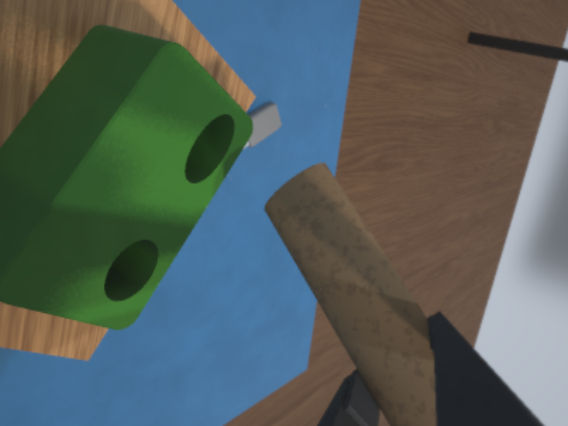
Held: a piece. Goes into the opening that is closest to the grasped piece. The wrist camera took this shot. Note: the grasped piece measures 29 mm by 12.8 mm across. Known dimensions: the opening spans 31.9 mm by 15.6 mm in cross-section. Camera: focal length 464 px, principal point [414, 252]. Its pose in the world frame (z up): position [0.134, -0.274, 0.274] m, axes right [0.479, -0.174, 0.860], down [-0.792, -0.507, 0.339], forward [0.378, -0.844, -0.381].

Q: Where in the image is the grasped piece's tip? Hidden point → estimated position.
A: [295, 187]

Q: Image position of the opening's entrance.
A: [210, 148]

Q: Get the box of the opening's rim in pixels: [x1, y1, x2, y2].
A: [184, 114, 234, 183]

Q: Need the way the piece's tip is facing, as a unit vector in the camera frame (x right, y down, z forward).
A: [-0.54, -0.79, 0.29]

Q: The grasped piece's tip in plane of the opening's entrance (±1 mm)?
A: No

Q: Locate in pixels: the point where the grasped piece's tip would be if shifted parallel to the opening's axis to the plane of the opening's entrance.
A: [213, 156]

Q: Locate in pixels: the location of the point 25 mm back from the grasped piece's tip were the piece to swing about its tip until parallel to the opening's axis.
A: [349, 208]

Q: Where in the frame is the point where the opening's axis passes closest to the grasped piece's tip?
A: [293, 179]

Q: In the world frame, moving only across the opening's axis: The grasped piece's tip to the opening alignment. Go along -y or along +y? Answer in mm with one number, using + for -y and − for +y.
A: -3

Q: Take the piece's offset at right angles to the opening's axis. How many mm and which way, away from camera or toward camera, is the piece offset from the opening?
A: 3 mm away from the camera.

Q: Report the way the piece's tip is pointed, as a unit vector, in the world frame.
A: [0.48, 0.25, -0.84]

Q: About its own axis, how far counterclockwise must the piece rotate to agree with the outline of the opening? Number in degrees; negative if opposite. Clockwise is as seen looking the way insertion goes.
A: -10

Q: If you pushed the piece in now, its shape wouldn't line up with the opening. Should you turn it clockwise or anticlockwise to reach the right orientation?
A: Turn it clockwise.

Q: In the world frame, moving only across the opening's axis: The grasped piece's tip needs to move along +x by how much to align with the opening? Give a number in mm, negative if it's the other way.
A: 1

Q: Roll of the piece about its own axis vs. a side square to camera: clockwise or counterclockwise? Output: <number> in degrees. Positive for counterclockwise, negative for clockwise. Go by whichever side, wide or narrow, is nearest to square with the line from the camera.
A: 17

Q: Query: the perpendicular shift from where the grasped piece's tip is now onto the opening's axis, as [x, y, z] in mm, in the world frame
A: [1.2, 3.5, 0.0]
